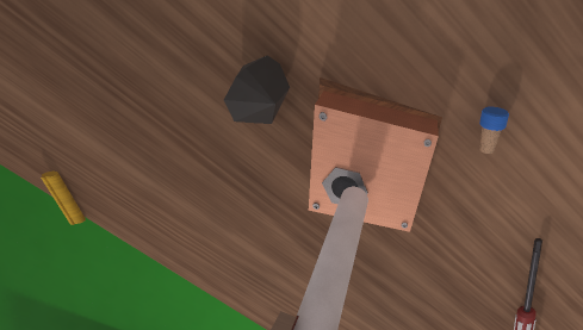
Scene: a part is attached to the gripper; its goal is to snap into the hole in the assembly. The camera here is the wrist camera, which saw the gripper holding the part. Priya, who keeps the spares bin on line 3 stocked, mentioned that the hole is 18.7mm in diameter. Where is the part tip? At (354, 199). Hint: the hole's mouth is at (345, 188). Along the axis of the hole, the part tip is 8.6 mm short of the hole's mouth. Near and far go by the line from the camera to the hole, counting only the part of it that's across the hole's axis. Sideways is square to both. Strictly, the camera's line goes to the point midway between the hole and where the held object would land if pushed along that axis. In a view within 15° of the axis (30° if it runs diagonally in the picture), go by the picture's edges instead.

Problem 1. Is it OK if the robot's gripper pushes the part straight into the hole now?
No. Tilt the part's rear end 4° further from the camera, pivoting on its tip. Move the part 8.3 mm to the left. Then push it straight in.

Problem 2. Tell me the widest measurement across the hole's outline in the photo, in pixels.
28 px

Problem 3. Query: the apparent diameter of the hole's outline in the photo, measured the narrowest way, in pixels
23 px

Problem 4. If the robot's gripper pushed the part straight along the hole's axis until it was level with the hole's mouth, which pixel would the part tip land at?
(356, 192)

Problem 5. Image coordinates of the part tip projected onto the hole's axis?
(343, 194)
